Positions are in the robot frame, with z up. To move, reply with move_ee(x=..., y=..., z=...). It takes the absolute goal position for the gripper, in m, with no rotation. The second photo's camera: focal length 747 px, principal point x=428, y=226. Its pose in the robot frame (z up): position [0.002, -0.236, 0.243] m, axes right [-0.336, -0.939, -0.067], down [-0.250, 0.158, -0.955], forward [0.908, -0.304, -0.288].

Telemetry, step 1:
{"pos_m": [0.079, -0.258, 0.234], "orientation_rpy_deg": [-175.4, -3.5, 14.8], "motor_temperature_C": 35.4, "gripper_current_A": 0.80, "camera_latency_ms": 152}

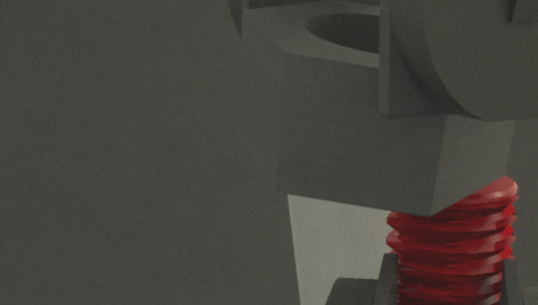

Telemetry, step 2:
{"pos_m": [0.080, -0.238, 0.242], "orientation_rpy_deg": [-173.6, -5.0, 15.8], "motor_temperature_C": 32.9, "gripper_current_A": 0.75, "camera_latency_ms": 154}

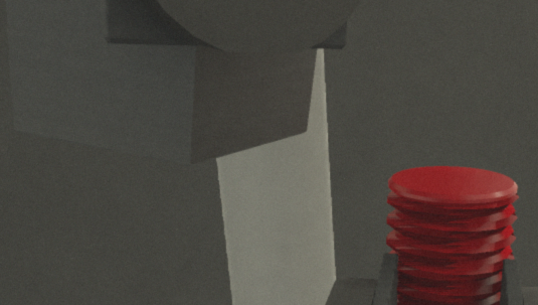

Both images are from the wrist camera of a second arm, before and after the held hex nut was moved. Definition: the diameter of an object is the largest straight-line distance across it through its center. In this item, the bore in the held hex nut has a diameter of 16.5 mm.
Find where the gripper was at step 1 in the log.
[0.079, -0.258, 0.234]
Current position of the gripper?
[0.080, -0.238, 0.242]
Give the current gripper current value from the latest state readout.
0.75 A
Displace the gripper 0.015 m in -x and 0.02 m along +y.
move_ee(x=0.065, y=-0.218, z=0.242)
